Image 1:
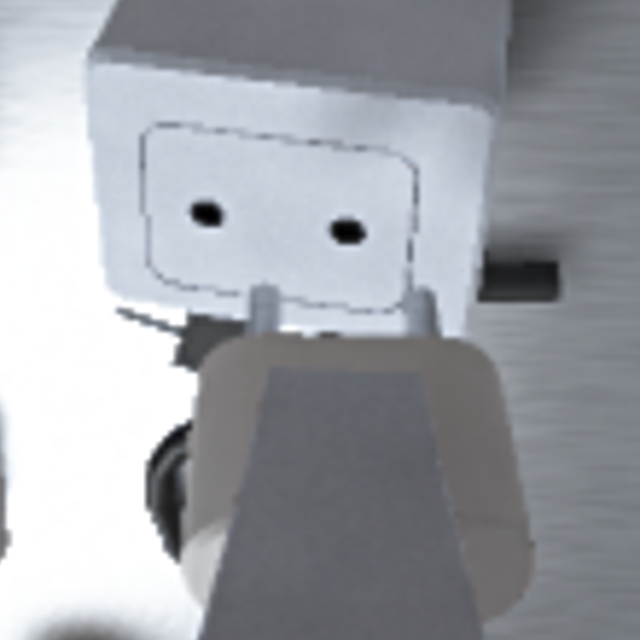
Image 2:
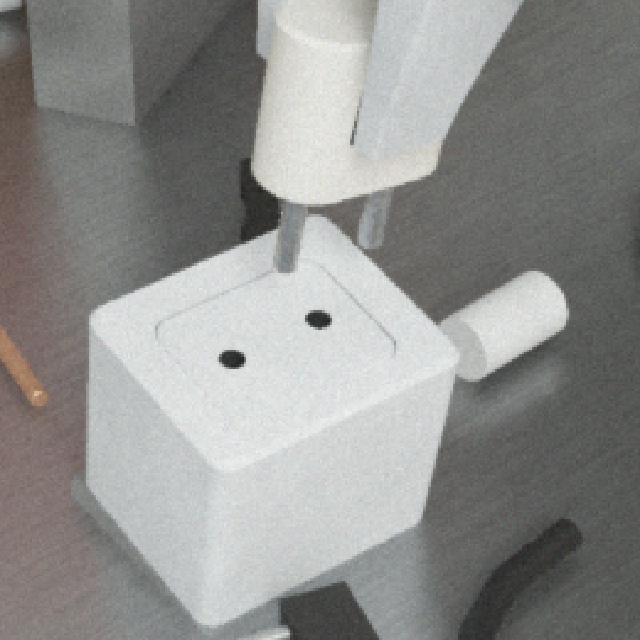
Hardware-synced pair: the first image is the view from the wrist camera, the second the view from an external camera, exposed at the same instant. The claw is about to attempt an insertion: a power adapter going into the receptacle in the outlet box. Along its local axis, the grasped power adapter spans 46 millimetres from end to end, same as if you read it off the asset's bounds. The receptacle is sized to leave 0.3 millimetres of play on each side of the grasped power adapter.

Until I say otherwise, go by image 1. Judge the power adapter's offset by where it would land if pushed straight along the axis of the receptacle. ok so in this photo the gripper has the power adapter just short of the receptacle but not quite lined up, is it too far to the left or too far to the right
too far to the right

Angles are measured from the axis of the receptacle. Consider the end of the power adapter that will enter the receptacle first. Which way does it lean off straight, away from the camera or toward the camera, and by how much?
Away from the camera, 8.2°

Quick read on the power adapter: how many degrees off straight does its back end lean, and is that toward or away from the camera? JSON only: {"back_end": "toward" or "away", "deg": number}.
{"back_end": "toward", "deg": 8.2}

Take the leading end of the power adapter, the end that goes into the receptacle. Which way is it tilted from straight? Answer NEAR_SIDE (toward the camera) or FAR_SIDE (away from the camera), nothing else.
FAR_SIDE

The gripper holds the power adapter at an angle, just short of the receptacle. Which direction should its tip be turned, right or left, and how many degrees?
Right, 8.2 degrees

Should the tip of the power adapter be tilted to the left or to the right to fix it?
The tip should be tilted to the right.

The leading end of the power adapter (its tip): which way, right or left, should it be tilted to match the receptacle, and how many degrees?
Right, 8.2°

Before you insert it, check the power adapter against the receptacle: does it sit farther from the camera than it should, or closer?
Closer

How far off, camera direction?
2.9 mm too close to the camera.

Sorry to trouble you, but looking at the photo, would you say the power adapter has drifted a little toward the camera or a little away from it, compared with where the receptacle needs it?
toward
